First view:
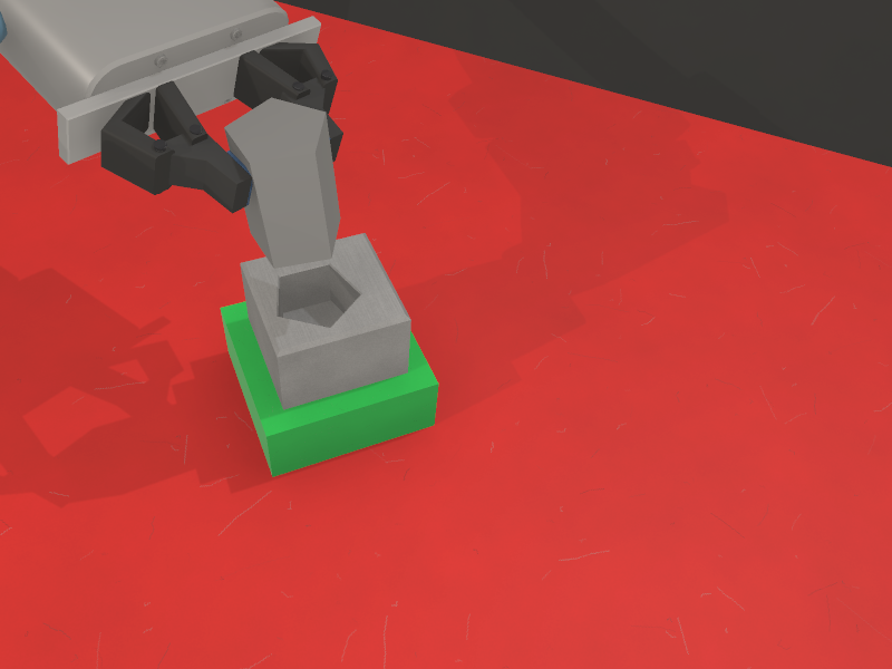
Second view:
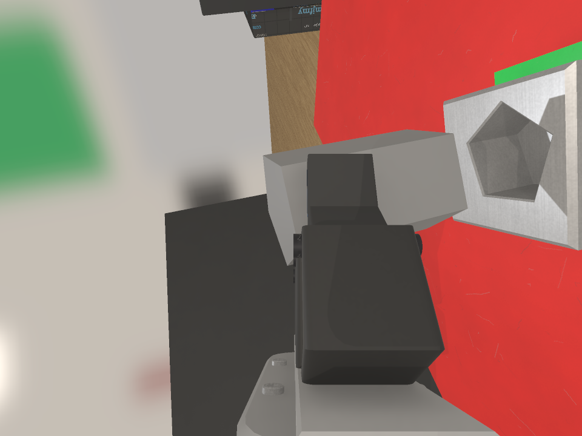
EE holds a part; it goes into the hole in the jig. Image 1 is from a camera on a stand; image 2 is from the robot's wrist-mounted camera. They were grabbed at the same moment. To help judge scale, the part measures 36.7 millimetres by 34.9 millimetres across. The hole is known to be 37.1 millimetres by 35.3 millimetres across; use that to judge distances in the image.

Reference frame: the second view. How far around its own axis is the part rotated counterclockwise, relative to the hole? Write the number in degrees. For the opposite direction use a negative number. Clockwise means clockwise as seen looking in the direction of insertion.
26
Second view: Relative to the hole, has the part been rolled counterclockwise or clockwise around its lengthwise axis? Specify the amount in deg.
counterclockwise, 26 deg
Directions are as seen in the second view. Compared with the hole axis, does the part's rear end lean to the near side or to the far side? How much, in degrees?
near side, 5 deg
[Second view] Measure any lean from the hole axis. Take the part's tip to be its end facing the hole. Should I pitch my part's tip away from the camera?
No.
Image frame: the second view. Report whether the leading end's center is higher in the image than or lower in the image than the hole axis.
lower
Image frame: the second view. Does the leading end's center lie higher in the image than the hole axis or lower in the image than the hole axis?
lower
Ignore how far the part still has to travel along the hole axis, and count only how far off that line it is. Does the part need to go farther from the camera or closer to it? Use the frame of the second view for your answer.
Farther from the camera, by 5.2 mm.
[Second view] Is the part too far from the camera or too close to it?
Too close to the camera, by 5.2 mm.
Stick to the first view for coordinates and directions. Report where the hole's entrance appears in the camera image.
[315, 294]
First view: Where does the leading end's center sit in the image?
[297, 236]
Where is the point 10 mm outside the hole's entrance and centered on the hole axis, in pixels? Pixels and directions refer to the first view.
[314, 278]
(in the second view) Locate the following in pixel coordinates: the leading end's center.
[427, 177]
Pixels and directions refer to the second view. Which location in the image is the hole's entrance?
[503, 156]
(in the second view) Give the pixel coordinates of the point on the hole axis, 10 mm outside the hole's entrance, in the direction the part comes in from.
[480, 161]
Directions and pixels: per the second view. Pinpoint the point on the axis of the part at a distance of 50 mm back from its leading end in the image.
[288, 208]
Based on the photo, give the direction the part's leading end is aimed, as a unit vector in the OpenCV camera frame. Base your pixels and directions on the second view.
[0.95, -0.22, 0.23]
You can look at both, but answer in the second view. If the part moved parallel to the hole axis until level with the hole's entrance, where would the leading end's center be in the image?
[516, 159]
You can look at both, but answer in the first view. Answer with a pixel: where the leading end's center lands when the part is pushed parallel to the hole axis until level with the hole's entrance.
[302, 295]
